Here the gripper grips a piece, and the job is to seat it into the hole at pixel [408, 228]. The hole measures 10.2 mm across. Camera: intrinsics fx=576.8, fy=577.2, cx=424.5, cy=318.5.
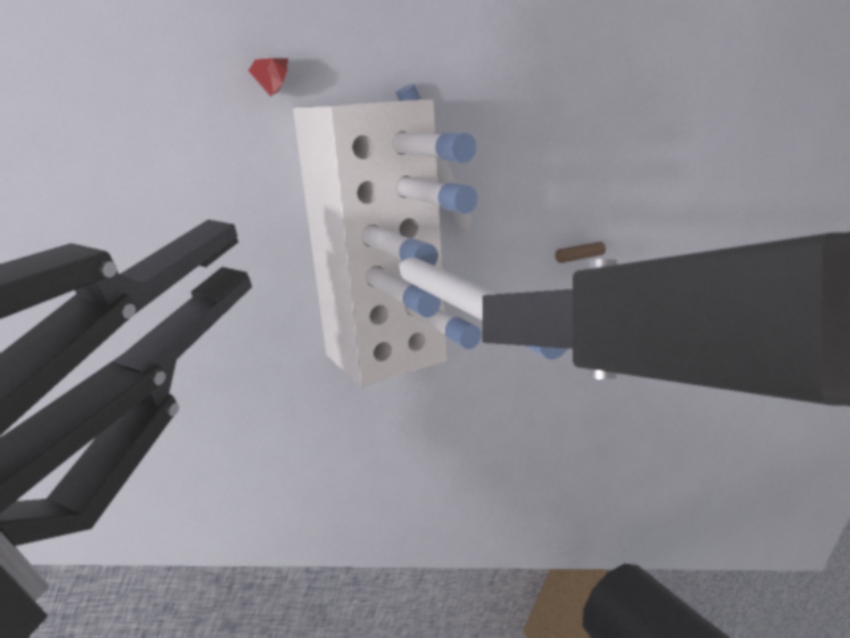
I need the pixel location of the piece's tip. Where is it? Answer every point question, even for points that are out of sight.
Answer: (401, 264)
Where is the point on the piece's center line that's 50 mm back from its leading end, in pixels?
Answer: (473, 299)
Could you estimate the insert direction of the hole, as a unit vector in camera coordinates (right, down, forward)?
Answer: [-0.50, -0.29, 0.82]
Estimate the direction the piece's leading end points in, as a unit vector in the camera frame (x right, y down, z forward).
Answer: [-0.48, -0.29, 0.83]
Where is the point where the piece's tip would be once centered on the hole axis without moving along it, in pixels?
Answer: (464, 247)
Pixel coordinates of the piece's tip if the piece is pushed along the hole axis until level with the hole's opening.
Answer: (352, 242)
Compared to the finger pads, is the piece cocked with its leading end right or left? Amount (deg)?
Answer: 0.0 degrees
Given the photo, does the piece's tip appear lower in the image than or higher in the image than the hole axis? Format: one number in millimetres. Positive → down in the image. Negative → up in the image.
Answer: 15
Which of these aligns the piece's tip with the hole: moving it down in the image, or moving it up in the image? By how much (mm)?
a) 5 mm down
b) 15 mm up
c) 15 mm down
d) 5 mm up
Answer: b
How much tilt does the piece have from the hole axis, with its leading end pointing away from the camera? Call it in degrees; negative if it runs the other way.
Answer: 1.5
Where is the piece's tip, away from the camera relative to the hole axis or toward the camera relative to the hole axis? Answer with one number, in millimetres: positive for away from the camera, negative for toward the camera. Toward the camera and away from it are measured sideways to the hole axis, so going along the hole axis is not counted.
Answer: -25
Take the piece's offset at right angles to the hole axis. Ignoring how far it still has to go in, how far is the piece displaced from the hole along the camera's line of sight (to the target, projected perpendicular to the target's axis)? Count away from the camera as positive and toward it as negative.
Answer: -25 mm
